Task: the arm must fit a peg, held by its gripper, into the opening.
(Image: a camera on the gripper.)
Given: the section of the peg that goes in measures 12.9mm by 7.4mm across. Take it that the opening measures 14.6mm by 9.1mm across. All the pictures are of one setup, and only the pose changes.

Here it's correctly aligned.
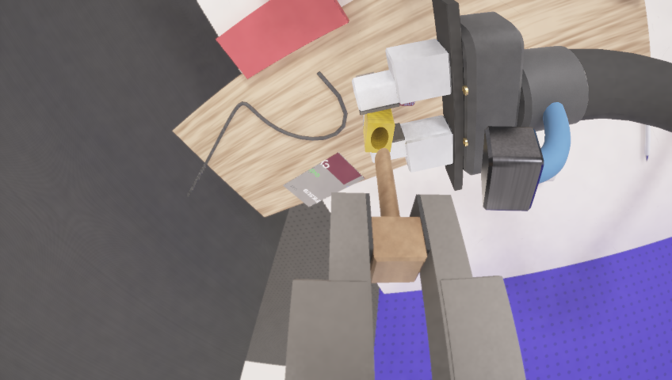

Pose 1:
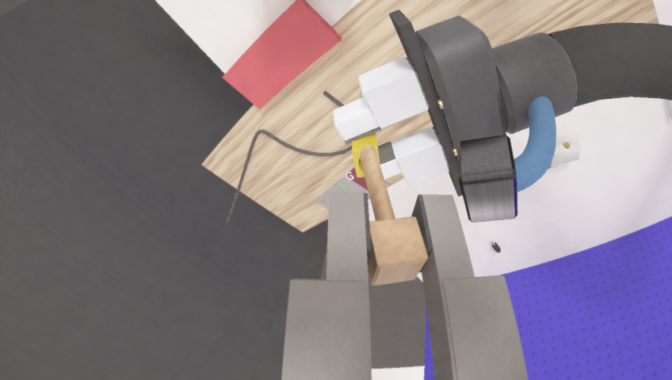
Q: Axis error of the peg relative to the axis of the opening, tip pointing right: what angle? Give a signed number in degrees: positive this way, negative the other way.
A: -7
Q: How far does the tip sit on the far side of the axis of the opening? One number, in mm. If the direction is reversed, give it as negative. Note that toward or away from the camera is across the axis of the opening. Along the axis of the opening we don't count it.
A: -18.4
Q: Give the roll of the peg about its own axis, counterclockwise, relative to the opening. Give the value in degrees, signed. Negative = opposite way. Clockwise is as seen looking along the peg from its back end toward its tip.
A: -12
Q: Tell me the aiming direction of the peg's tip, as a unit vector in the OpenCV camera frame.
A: [-0.13, -0.78, 0.61]

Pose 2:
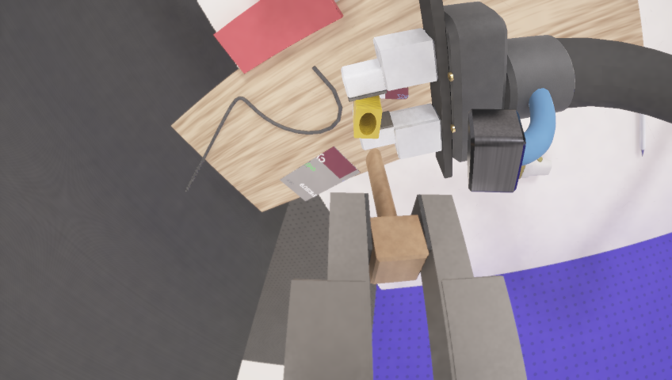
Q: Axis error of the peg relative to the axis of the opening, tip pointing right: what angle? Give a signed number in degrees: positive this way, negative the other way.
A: -5
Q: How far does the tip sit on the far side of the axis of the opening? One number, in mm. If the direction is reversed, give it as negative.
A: 2.9
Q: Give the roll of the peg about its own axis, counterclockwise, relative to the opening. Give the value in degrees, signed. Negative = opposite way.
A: 0
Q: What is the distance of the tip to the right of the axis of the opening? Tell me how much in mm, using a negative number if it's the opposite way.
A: 0.9
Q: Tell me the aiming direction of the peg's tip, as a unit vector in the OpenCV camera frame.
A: [-0.07, -0.72, 0.69]

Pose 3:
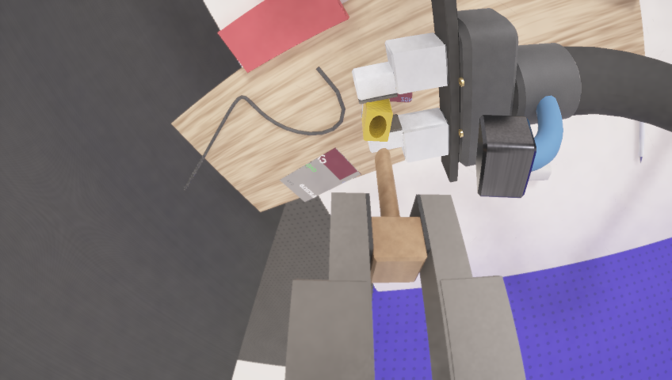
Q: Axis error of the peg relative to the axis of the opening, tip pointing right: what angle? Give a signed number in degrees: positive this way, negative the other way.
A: 0
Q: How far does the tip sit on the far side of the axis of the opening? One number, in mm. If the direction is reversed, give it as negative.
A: 1.6
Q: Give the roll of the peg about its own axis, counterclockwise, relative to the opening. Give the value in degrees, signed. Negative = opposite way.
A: 1
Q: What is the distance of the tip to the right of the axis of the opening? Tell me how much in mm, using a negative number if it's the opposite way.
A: 0.1
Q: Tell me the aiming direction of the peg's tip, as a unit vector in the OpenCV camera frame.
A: [0.01, -0.73, 0.68]

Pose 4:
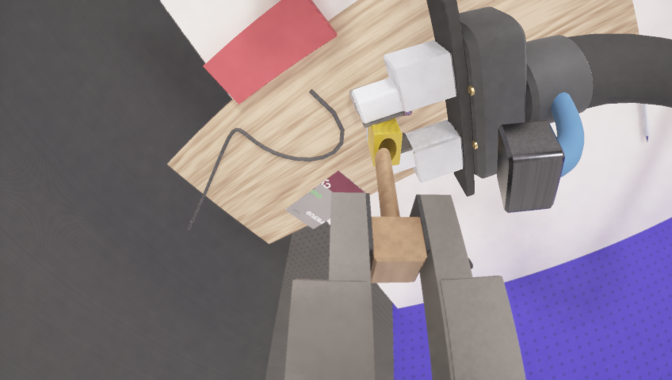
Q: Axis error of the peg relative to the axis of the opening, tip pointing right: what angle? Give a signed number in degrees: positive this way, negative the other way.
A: 5
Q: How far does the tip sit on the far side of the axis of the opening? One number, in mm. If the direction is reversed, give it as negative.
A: 0.4
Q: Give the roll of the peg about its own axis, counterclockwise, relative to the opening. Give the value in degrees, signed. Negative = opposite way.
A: -4
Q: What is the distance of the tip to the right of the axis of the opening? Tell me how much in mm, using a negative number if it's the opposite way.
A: -3.3
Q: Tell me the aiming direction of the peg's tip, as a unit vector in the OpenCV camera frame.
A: [0.01, -0.73, 0.68]
